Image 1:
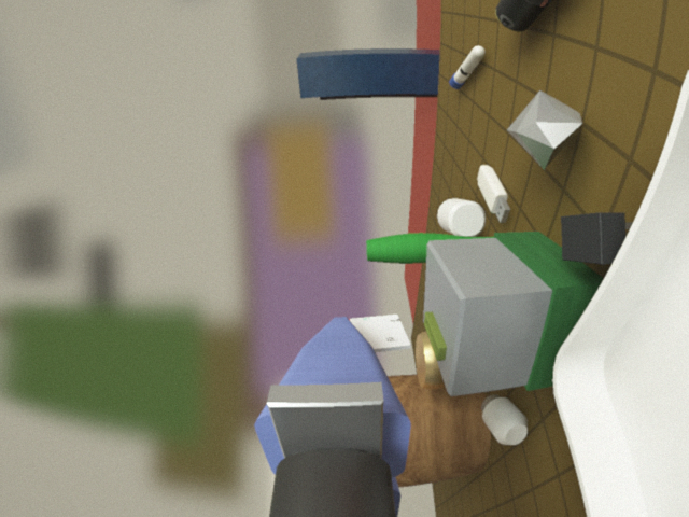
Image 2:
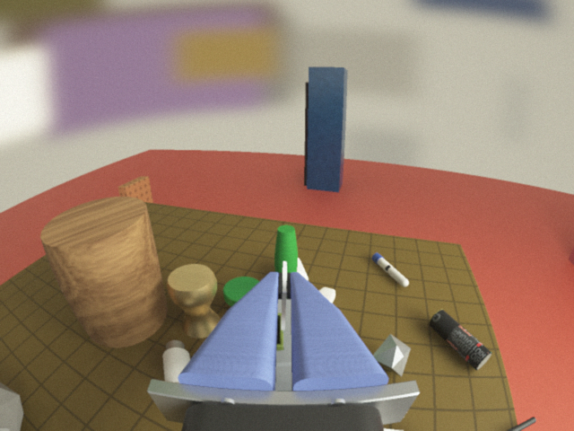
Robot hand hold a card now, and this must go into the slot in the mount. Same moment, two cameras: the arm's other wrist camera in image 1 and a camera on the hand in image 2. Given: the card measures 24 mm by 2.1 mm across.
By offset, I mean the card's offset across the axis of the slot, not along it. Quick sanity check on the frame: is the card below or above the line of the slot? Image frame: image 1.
Above

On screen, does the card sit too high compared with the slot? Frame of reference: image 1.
Yes

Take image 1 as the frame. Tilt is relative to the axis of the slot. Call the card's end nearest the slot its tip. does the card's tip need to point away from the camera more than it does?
no

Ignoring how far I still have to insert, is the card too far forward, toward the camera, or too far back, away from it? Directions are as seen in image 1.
It's too far forward.

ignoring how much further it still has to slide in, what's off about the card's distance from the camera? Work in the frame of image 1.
it's too close

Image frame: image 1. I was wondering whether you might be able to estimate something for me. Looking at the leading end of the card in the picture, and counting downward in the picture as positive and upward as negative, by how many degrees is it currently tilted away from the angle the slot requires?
-2.5°

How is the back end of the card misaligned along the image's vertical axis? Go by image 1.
Tilted down

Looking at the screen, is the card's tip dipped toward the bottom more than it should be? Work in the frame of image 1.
No
